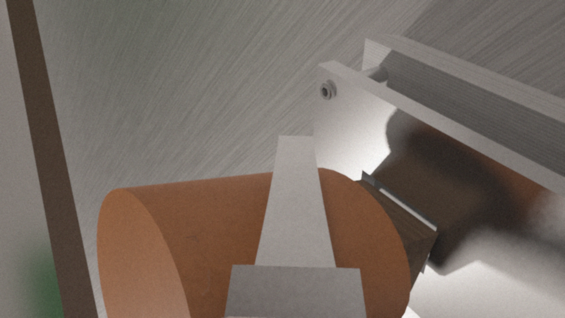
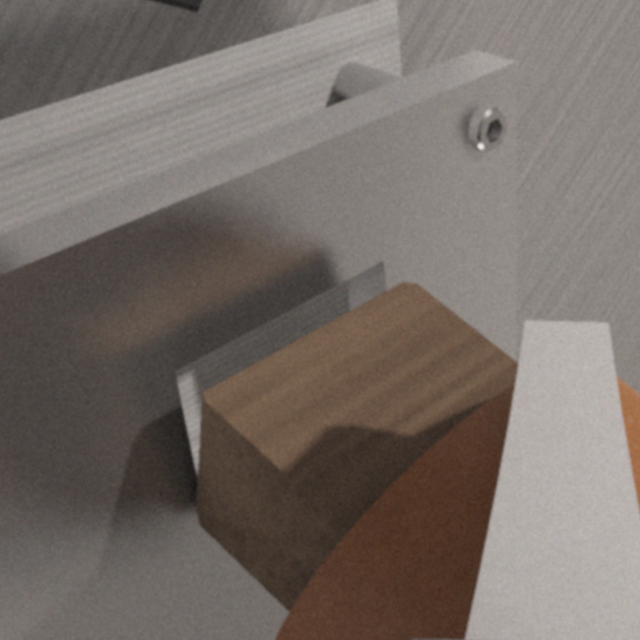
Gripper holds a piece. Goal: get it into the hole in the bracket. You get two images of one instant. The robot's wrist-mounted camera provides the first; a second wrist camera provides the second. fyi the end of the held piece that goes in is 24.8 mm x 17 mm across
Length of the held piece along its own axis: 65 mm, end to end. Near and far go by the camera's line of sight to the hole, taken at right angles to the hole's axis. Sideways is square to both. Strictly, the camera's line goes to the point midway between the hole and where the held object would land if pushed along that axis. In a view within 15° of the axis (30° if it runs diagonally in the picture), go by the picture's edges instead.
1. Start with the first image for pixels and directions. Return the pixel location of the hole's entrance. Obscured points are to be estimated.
(391, 220)
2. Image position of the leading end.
(388, 232)
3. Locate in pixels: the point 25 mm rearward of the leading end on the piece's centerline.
(316, 251)
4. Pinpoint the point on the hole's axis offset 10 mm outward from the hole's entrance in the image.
(363, 235)
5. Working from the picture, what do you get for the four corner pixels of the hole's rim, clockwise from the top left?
(362, 169), (437, 223), (423, 274), (355, 218)
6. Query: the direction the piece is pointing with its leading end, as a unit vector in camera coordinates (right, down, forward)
[0.78, -0.07, 0.62]
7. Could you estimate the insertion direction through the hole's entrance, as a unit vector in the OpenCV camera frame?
[0.82, -0.32, 0.47]
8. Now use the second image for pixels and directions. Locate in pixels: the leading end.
(301, 393)
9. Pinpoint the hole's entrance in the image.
(298, 388)
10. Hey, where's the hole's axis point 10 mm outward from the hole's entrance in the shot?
(371, 427)
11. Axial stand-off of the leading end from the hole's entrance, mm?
2.6 mm
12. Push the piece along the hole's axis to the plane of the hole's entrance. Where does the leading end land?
(282, 384)
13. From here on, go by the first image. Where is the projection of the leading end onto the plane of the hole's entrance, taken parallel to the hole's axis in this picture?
(395, 228)
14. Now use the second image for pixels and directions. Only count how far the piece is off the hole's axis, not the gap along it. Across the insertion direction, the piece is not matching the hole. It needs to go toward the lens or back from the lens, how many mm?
Back from the lens, 2.2 mm.
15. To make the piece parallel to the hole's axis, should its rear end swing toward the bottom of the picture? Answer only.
no
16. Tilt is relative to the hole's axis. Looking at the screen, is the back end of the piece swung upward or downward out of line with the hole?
downward
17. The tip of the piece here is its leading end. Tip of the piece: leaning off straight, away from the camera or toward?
Toward
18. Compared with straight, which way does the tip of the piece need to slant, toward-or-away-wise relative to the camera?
Away from the camera
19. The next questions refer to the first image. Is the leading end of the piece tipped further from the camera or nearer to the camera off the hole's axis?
further
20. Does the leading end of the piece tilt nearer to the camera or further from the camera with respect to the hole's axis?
further
